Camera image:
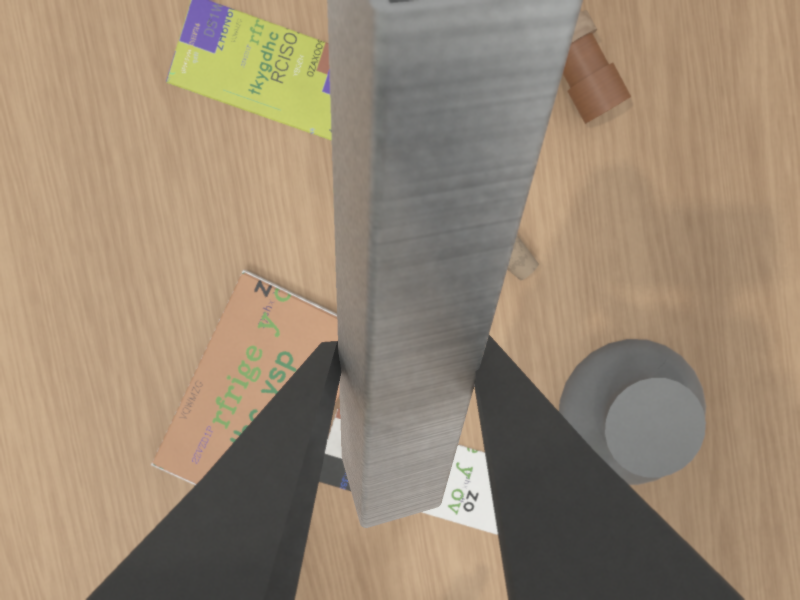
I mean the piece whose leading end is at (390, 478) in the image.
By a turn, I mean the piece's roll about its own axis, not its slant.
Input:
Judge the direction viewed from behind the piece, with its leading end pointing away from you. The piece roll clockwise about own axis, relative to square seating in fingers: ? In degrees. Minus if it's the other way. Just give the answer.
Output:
-16
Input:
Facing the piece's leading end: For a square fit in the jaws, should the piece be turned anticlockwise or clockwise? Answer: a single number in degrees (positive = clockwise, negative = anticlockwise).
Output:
-16
